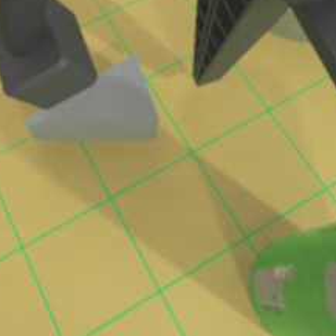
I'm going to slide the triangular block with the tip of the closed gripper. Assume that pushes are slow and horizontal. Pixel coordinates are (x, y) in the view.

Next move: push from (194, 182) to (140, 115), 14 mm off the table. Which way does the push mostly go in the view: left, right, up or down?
up

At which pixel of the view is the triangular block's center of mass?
(108, 108)

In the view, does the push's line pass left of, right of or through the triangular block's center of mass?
Right of it

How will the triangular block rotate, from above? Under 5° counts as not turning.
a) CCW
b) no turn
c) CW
a
